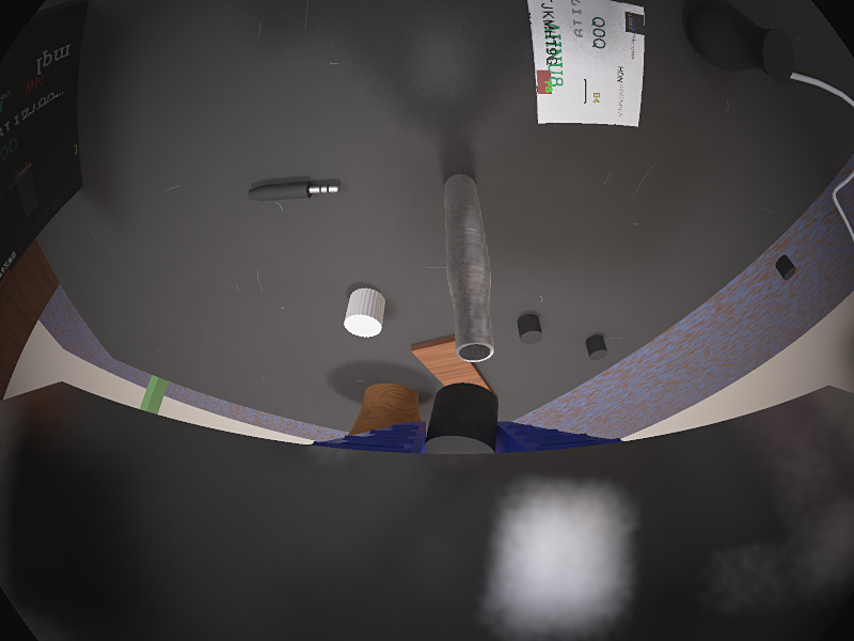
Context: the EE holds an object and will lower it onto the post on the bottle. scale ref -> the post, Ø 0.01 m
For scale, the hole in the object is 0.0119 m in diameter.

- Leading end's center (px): [466, 402]
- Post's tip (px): [474, 352]
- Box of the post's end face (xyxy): [455, 342, 494, 362]
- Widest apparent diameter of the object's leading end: 64 px
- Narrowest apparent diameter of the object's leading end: 38 px
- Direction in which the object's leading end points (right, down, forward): [0.19, -0.63, 0.75]
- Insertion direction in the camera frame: [0.02, -0.81, 0.59]
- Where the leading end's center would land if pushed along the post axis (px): [464, 355]
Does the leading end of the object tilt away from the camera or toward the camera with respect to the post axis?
Away
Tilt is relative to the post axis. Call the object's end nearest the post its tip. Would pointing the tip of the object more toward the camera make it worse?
No
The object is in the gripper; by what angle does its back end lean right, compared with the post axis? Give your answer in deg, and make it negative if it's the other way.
-7.5
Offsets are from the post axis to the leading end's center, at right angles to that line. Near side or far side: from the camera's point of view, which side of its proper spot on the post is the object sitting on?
Far side
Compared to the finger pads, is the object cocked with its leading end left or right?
Right
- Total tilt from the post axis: 16.7 deg
